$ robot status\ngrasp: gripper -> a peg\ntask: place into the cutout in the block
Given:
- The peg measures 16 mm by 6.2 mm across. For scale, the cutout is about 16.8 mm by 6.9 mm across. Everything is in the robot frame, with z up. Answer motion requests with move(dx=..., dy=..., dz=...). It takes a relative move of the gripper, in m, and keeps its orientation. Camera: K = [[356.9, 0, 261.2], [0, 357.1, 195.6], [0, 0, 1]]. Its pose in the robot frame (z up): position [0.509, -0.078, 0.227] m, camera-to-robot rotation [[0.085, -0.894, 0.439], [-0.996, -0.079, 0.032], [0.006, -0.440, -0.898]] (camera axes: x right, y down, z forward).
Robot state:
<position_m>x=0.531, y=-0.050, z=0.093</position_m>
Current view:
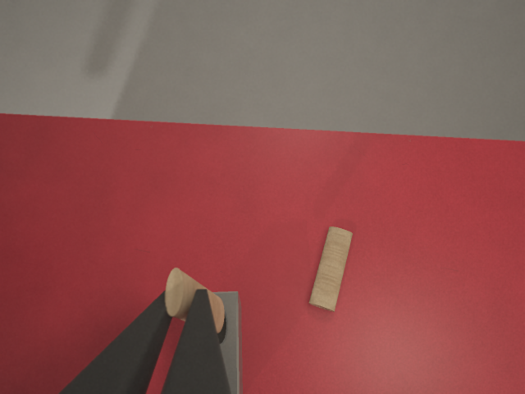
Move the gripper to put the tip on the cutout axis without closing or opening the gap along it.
move(dx=-0.003, dy=0.000, dz=0.000)

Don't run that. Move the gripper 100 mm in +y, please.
move(dx=0.000, dy=0.100, dz=0.000)
